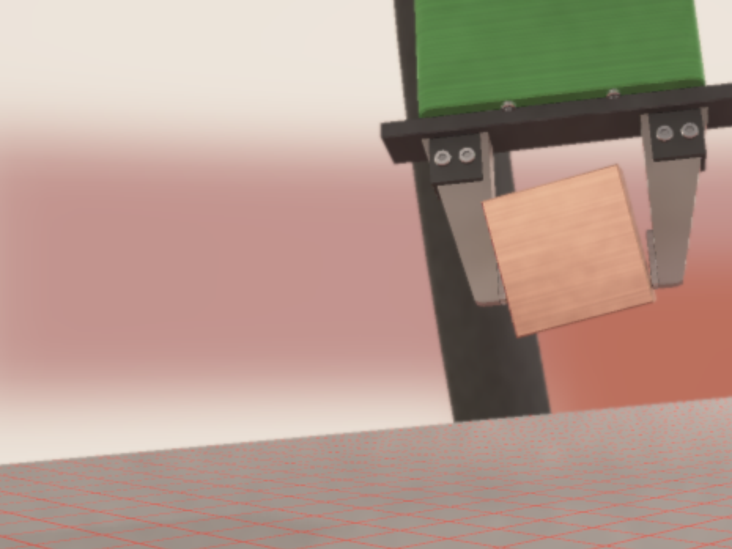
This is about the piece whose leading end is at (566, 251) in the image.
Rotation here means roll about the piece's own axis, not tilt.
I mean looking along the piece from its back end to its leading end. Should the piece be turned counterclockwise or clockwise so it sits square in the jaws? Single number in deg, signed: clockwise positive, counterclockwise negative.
-9
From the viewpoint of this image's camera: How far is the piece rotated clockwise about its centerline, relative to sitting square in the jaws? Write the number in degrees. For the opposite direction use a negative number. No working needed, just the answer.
-9
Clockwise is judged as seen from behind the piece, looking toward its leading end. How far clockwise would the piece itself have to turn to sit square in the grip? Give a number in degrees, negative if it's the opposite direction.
-9
